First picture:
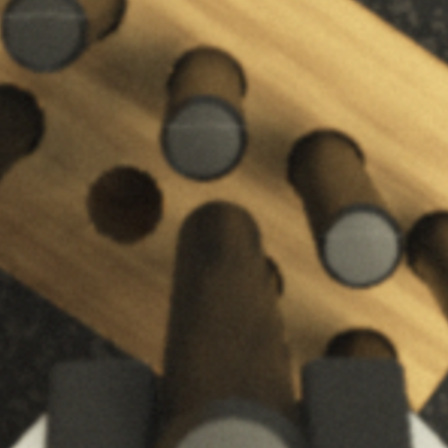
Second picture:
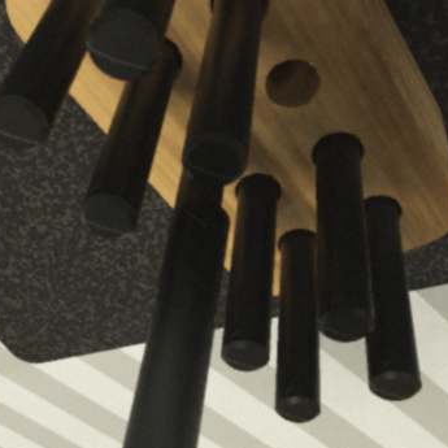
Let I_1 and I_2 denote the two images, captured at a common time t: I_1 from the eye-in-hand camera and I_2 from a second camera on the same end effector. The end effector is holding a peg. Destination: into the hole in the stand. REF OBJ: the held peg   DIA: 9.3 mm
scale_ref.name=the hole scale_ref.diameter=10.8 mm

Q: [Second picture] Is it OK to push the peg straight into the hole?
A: No. Swing the peg's rear end 2.1 deg toward the camera, pivoting on its tip. Move the peg 13.7 mm right. Then guide it straight in.
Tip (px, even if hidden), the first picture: (219, 240)
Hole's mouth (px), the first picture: (125, 204)
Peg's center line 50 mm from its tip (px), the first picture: (225, 355)
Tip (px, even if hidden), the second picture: (202, 217)
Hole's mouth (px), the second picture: (291, 84)
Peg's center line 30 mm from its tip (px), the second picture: (175, 366)
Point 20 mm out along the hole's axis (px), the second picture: (290, 141)
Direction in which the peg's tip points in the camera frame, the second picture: [0.21, -0.77, 0.60]
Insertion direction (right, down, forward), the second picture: [0.19, -0.75, 0.63]
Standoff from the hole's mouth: 43.3 mm
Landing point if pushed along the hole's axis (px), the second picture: (224, 81)
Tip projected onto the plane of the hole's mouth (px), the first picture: (218, 173)
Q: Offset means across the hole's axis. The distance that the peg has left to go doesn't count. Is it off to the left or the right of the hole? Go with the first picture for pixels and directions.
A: right
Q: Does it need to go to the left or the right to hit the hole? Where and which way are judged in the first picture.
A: left
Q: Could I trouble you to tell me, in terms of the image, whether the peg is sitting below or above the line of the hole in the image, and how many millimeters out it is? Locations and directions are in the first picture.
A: Above, 4.3 mm
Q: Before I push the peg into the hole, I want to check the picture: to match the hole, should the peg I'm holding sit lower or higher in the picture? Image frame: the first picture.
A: lower
